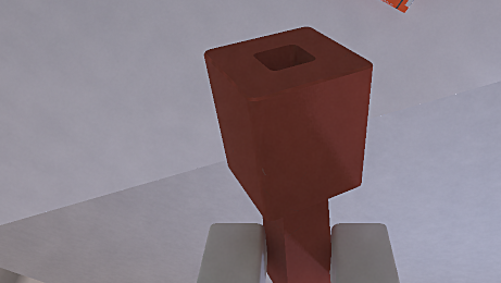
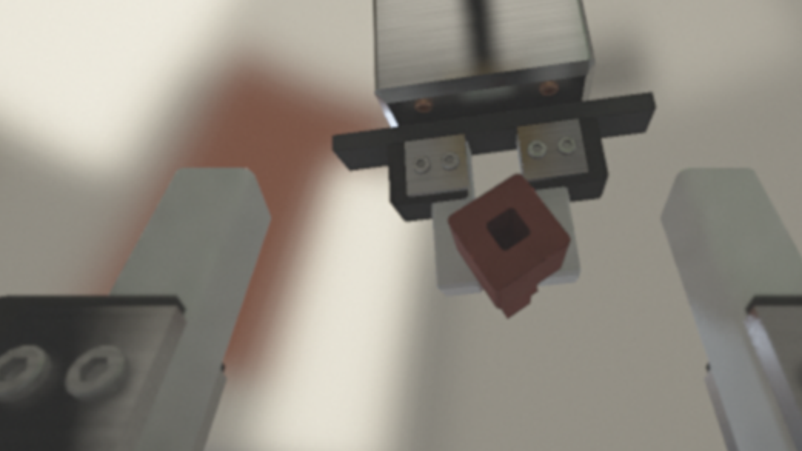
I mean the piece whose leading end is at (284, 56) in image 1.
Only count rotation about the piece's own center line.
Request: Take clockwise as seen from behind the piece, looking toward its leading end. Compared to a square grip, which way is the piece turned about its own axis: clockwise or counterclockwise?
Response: clockwise

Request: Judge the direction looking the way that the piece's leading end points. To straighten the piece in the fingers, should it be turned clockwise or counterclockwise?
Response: counterclockwise

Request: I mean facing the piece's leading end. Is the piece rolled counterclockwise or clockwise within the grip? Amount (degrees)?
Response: 28.4° counterclockwise
